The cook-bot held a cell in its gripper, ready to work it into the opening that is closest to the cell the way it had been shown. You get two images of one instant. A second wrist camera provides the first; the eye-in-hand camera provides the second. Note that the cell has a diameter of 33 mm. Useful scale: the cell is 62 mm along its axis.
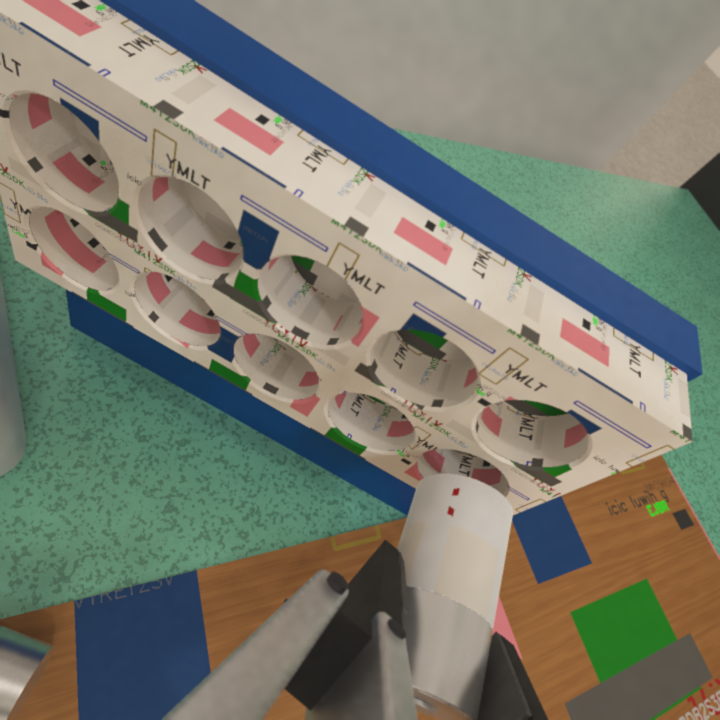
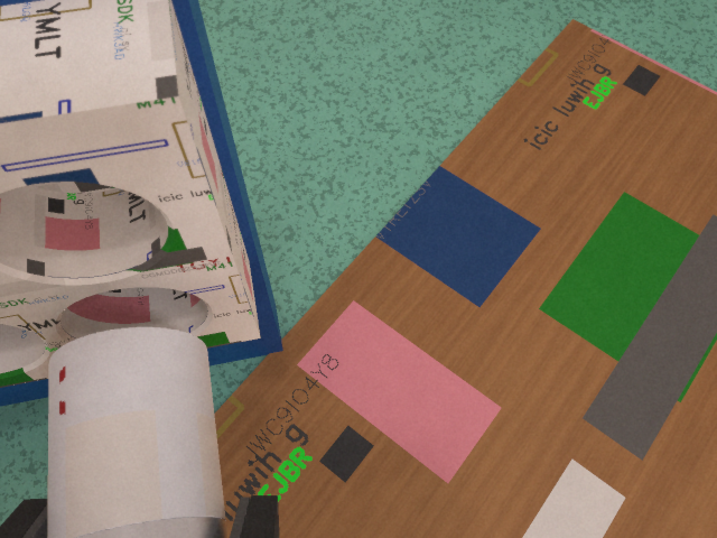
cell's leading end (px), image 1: (463, 500)
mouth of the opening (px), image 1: (460, 478)
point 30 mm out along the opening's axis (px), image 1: (440, 554)
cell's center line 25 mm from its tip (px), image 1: (446, 570)
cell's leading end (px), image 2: (131, 357)
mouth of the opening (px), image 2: (137, 322)
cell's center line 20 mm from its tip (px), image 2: (135, 447)
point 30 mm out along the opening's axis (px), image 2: (144, 447)
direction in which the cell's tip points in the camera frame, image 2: [-0.20, -0.87, 0.45]
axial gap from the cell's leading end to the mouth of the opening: 11.6 mm
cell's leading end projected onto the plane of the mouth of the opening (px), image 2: (128, 310)
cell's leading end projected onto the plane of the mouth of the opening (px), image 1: (470, 472)
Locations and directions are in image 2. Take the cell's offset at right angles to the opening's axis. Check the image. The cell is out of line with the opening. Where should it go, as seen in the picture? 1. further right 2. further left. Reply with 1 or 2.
1
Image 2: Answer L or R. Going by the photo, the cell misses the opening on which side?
L
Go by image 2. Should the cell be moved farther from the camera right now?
Yes
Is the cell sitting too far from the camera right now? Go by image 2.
No
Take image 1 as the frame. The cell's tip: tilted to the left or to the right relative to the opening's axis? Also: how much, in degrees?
0°
